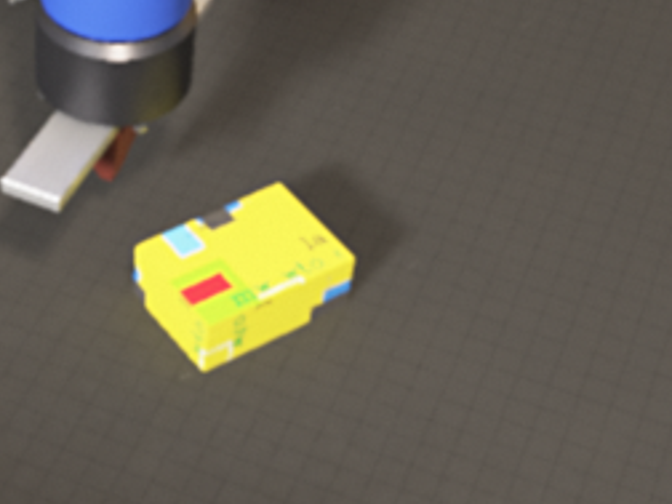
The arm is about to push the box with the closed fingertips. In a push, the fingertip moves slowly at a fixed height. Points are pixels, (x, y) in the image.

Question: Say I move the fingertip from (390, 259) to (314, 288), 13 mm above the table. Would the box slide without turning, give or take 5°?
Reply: No
